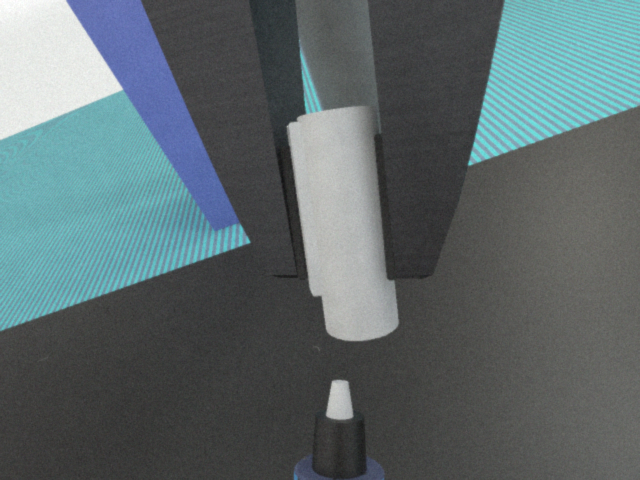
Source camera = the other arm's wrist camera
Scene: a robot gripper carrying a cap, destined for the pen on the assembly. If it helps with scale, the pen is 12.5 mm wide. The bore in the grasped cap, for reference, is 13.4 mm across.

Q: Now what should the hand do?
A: Swing the cap's back end 7° right and 20° away from the camera, pivoting on its leading end. Move the cap 5 mm left. Then slide it straight on.

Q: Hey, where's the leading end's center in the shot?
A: [362, 325]

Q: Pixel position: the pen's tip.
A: [340, 381]

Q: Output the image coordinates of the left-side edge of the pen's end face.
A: [332, 381]

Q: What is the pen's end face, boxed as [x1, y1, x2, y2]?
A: [332, 380, 348, 383]

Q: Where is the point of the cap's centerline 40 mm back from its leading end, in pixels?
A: [341, 154]

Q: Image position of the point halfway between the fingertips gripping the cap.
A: [354, 270]

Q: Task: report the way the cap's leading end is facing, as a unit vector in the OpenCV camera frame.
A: [0.13, 0.97, 0.19]

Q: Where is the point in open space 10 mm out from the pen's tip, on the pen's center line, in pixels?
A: [340, 337]

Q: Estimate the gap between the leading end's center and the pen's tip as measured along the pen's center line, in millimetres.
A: 13 mm

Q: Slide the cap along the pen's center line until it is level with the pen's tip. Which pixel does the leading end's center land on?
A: [361, 382]

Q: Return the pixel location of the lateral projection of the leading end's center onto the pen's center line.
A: [340, 324]
